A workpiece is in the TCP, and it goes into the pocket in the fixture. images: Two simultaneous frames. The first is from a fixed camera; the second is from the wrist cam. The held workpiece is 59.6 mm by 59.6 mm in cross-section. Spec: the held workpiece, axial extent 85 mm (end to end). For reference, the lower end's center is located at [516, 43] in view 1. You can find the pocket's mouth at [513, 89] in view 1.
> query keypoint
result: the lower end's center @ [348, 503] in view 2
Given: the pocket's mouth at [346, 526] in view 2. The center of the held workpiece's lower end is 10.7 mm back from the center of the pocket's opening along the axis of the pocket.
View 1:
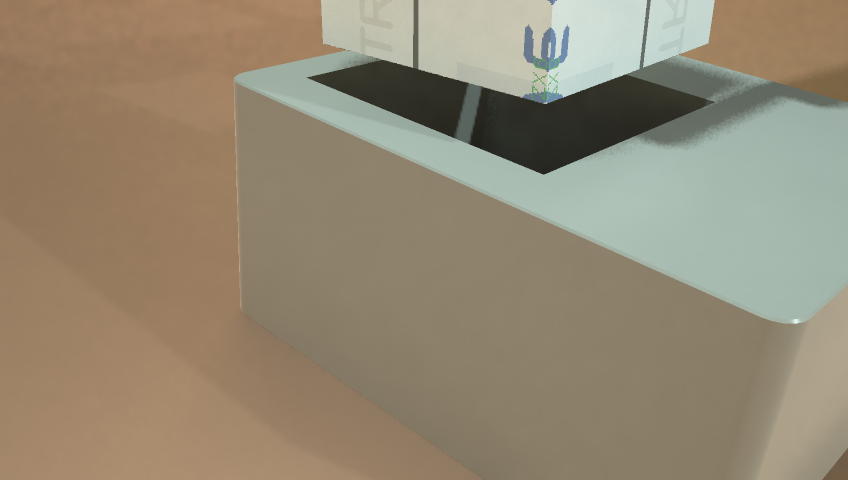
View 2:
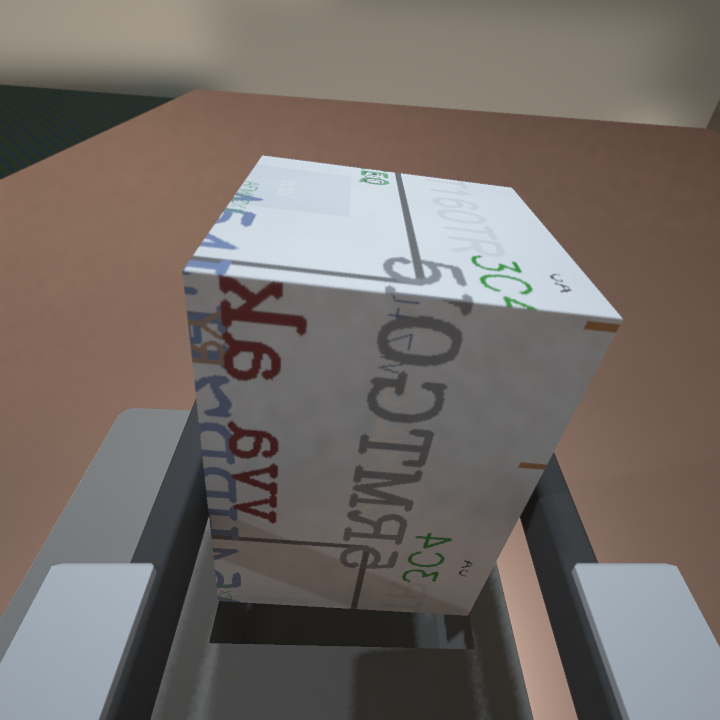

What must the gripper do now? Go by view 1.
Swing the workpiece's top 4° to the right, pivoting on its lower end. Then push it straight in.
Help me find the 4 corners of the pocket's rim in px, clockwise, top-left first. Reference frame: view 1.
[306, 77], [493, 34], [715, 102], [543, 174]
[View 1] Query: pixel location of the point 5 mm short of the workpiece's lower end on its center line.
[518, 20]
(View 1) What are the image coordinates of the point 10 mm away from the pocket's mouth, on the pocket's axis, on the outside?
[519, 46]
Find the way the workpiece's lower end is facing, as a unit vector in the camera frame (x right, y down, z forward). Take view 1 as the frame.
[-0.01, 0.90, 0.44]
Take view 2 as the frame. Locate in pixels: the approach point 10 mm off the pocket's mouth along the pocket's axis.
[348, 506]
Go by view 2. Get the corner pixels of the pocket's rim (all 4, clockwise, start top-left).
[257, 440], [440, 447], [474, 649], [208, 643]
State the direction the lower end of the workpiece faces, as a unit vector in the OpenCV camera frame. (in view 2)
[-0.12, 0.80, 0.58]
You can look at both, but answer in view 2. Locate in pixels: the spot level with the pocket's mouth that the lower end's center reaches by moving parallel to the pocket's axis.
[347, 524]
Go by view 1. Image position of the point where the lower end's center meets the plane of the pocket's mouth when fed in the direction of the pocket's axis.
[511, 90]
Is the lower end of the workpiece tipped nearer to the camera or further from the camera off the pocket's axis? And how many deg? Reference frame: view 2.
2° nearer
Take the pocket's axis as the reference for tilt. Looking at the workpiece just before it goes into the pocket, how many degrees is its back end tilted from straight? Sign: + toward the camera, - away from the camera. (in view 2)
-2°
